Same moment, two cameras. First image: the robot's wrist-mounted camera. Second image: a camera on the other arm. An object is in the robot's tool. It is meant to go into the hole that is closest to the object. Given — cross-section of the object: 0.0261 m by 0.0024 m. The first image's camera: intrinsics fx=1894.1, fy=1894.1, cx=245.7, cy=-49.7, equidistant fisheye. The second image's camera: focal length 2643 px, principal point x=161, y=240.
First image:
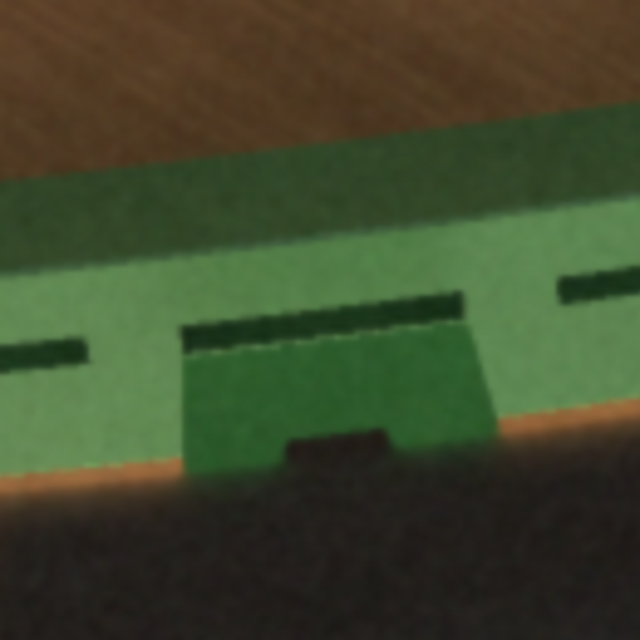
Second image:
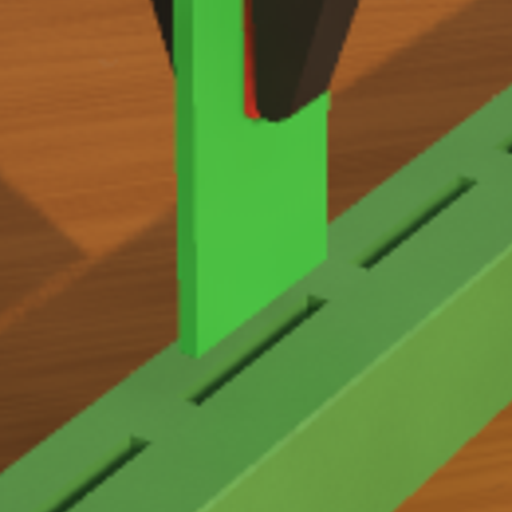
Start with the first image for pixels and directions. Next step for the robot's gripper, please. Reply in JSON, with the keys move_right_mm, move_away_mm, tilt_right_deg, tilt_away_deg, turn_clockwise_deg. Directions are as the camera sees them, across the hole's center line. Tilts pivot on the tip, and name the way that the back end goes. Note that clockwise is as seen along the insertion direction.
{"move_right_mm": 0.0, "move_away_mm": 0.0, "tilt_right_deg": 0, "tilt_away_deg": 0, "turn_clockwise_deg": 0}
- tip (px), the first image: x=326, y=350
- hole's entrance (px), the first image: x=323, y=322
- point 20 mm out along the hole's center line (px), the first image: x=337, y=430
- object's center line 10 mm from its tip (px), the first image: x=334, y=404
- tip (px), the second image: x=254, y=305
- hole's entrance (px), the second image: x=255, y=347
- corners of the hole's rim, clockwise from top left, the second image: x=176, y=397, x=307, y=294, x=329, y=301, x=199, y=405
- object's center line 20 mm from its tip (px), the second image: x=254, y=146
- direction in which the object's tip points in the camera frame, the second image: [0.02, 0.87, 0.48]
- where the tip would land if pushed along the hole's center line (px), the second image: x=254, y=348
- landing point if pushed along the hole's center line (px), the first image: x=322, y=323
